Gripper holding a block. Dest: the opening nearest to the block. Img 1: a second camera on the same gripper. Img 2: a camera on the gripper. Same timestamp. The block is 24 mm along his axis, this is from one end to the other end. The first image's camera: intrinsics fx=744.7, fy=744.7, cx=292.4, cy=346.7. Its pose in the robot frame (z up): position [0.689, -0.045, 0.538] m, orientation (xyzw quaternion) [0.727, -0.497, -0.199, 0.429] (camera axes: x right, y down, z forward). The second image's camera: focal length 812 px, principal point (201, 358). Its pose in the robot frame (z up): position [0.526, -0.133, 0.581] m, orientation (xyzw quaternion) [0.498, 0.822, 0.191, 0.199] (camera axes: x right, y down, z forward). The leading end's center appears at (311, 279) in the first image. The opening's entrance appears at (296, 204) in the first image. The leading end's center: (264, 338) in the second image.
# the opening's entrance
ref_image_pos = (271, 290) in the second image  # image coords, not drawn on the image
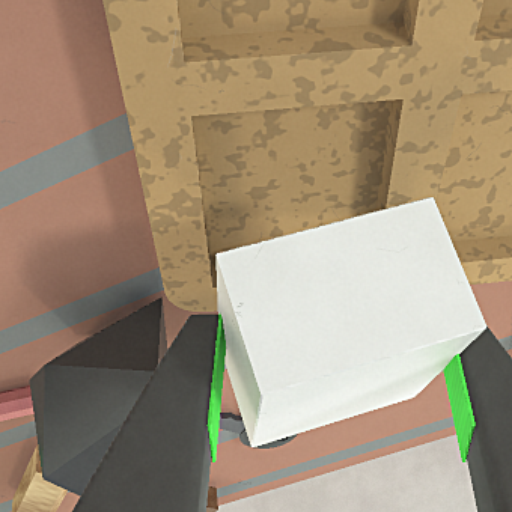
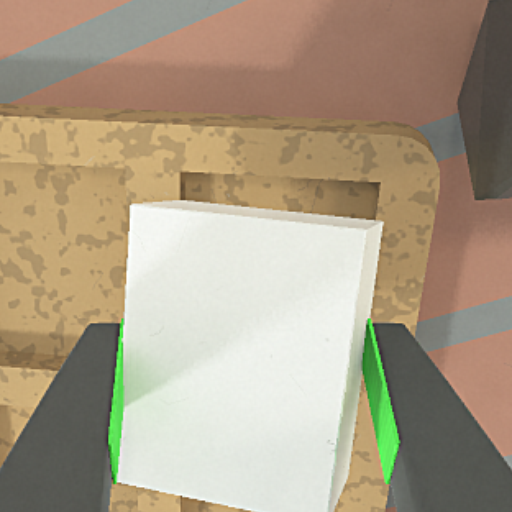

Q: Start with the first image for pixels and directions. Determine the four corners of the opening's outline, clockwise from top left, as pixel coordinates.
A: (191, 116), (403, 99), (375, 271), (212, 287)

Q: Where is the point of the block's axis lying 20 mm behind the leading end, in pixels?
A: (345, 376)

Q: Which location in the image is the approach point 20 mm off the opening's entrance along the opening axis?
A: (311, 279)

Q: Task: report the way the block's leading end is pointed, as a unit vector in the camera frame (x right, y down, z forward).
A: [-0.31, -0.92, 0.25]

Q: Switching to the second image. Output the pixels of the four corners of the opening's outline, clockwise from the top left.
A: (179, 171), (380, 182), (352, 395), (180, 381)

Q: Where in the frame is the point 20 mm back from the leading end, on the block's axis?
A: (235, 361)

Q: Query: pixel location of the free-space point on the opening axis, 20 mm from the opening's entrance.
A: (264, 338)

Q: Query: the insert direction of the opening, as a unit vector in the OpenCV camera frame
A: [0.14, -0.51, 0.85]

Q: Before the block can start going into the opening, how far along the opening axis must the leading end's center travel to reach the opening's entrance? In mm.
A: 20.0 mm

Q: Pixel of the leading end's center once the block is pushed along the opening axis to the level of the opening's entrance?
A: (271, 291)

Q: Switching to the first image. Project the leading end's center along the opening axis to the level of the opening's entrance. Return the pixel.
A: (296, 204)

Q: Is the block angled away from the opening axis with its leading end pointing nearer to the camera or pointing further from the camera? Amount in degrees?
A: Nearer, 19.0°

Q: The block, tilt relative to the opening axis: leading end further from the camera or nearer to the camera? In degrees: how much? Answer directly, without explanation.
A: Nearer, 19.0°

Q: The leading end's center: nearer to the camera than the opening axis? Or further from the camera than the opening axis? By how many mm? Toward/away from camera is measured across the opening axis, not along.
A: Nearer, 0.1 mm

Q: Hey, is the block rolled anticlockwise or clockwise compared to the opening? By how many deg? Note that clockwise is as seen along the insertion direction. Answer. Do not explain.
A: Clockwise, 0.2°

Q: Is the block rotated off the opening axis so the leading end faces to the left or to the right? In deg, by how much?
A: Left, 8.1°

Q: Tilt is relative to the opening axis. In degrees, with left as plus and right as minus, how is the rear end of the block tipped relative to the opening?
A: -8.1°

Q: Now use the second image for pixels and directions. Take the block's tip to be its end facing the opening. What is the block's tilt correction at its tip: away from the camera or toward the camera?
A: The tip needs 16.9° toward the camera.
